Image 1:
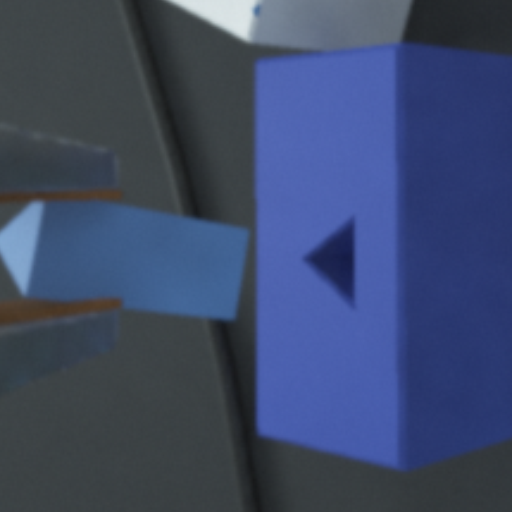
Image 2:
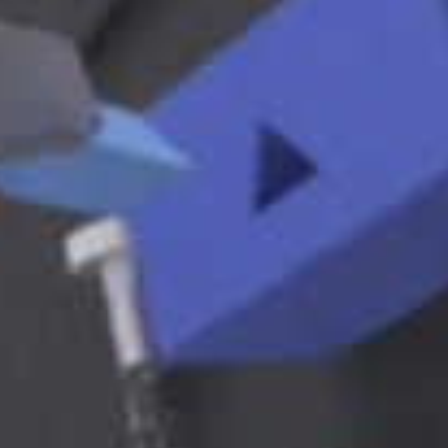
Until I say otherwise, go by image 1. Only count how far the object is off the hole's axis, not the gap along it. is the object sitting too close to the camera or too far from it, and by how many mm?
too close to the camera, 1 mm
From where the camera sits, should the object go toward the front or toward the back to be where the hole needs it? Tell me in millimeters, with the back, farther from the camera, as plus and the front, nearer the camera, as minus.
+1 mm
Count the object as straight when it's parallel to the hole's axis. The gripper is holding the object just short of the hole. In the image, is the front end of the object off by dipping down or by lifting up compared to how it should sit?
down
